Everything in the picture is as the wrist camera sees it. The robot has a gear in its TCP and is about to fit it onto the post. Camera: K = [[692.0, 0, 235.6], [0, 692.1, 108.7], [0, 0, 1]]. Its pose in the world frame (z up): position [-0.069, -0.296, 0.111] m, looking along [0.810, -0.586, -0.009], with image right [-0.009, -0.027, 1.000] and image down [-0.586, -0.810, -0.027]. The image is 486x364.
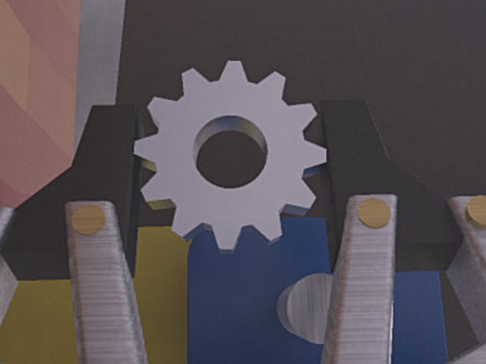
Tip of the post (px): (321, 308)
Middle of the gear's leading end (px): (230, 163)
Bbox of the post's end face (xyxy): [287, 273, 355, 343]
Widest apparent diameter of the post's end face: 71 px
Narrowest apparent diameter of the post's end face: 67 px
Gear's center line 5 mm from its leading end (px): (230, 157)
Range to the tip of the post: 11.8 cm
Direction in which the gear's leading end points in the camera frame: [0.00, 0.27, 0.96]
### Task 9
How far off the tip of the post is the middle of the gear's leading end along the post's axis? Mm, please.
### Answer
Can't tell exactly from nearly end-on: roughly 2 to 14 mm. A look from the side would help.
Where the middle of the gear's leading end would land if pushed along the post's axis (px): (231, 170)
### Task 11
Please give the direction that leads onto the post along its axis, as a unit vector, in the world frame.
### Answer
[0.61, -0.79, 0.00]
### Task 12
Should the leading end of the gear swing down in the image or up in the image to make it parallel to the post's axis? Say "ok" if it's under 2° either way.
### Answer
ok
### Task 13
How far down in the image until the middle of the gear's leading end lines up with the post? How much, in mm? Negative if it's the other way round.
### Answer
22.8
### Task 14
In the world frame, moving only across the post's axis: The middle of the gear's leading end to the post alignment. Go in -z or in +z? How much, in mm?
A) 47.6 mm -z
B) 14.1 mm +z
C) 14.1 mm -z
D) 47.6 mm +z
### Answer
B
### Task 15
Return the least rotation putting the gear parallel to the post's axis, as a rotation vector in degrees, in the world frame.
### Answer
[-1, -1, 0]
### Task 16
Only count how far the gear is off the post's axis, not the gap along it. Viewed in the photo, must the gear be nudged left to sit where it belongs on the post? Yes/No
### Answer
No
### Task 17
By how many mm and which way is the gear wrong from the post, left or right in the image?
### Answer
14.7 mm left
